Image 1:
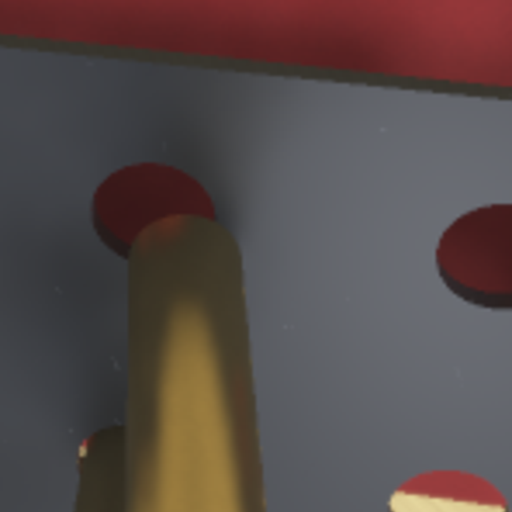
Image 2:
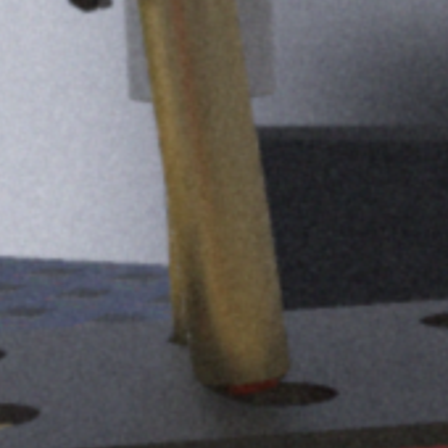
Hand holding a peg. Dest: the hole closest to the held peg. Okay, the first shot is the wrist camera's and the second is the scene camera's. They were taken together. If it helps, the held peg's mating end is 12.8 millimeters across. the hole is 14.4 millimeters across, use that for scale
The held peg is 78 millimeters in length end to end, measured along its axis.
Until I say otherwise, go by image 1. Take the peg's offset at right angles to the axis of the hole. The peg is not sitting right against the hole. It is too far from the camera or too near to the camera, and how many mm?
Too far from the camera, by 4 mm.

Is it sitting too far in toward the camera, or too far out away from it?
Too far out away from it

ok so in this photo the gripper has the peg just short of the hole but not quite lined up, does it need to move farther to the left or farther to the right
farther to the left

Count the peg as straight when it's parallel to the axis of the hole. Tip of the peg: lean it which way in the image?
Right

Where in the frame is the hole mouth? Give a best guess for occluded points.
(152, 215)

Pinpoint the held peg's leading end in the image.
(184, 251)

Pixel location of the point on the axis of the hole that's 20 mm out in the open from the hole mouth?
(135, 328)

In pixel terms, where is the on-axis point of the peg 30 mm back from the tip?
(192, 440)

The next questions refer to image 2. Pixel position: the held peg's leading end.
(244, 384)

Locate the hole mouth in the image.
(282, 393)

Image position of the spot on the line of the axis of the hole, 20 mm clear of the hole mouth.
(274, 241)

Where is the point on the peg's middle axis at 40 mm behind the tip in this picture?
(199, 87)

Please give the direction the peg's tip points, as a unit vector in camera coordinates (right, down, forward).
[0.16, 0.99, 0.04]

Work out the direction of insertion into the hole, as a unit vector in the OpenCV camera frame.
[0.06, 1.00, 0.04]

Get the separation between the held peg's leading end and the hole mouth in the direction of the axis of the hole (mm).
1 mm

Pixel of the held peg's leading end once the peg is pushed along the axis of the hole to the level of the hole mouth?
(244, 389)

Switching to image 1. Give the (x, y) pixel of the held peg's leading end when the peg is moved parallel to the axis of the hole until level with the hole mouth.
(185, 248)

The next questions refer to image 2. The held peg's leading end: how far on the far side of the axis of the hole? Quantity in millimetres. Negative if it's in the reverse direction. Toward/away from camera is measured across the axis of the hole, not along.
+3

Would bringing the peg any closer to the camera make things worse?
No
